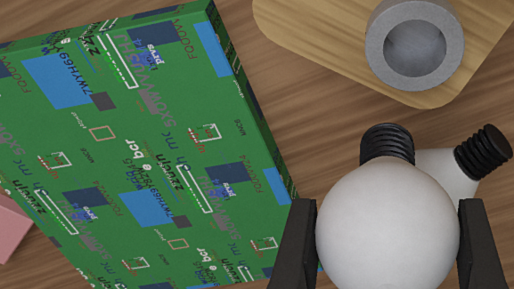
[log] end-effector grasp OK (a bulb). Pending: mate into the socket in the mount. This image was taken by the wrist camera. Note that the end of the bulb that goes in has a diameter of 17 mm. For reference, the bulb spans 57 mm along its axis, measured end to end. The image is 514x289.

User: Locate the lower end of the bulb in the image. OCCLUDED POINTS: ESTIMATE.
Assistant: (387, 143)
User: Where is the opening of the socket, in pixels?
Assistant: (414, 49)
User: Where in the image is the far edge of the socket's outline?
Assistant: (415, 77)
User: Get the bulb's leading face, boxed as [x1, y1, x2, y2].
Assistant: [362, 123, 411, 162]
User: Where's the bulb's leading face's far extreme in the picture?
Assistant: (388, 162)
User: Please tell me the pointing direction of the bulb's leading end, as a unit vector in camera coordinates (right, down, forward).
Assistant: [0.00, -0.66, 0.75]
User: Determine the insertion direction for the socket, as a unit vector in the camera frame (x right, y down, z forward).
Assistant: [0.00, -0.67, 0.74]
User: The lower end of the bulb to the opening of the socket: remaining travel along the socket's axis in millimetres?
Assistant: 8.4 mm
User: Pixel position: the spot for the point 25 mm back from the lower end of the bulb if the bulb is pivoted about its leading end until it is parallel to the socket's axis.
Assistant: (387, 198)
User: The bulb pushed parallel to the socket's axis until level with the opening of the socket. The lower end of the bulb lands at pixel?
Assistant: (387, 127)
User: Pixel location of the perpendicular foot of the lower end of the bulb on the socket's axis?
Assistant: (415, 64)
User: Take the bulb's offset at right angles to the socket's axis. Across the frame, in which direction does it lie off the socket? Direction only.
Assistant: left
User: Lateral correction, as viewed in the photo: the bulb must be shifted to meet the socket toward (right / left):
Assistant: Right
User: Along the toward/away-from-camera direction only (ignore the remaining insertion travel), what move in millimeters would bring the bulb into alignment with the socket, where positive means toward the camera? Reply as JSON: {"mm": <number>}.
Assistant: {"mm": 27.3}
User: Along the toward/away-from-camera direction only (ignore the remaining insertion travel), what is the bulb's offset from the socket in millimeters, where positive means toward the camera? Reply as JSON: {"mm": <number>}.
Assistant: {"mm": -27.3}
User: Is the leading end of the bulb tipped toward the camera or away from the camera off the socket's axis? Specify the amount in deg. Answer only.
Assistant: 1° away
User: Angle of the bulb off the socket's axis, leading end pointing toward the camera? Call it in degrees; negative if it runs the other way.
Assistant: -1
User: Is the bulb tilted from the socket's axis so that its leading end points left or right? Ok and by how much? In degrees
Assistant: 0°
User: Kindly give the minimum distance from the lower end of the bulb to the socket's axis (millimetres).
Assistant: 28.8
